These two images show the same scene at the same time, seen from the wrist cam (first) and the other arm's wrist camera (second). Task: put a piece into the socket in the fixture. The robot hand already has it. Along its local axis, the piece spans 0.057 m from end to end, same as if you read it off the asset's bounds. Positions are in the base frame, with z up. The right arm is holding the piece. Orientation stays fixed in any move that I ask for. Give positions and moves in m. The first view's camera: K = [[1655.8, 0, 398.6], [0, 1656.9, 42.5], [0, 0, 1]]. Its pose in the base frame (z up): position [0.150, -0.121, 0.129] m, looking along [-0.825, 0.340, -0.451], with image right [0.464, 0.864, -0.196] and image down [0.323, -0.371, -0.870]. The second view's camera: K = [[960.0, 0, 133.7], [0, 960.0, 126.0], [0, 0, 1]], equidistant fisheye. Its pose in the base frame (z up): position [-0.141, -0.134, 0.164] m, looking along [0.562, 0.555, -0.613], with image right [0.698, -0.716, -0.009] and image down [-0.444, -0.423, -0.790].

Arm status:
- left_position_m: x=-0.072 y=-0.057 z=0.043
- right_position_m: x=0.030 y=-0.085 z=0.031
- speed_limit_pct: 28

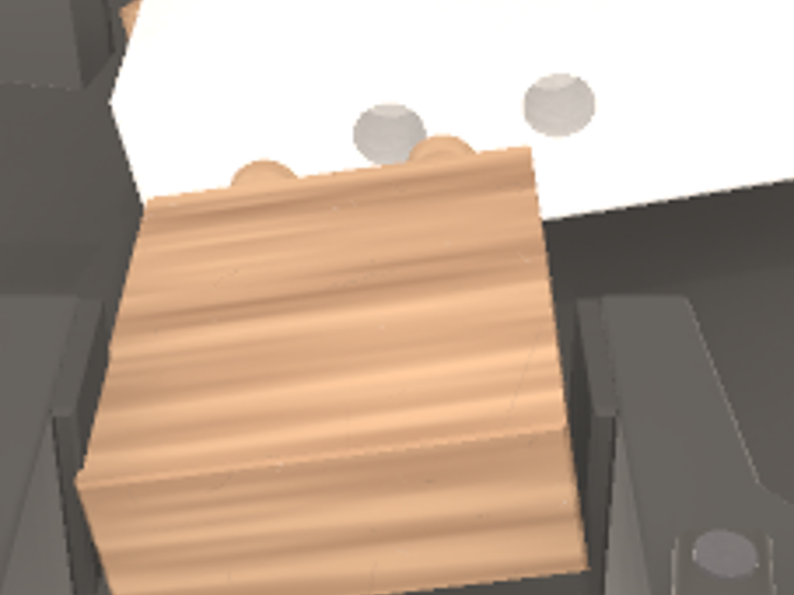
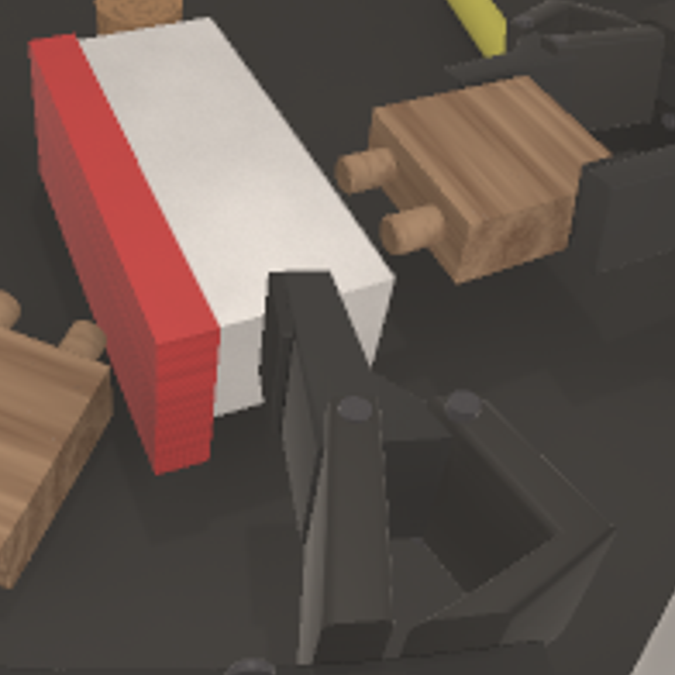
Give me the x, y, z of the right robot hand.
x=0.030 y=-0.085 z=0.031
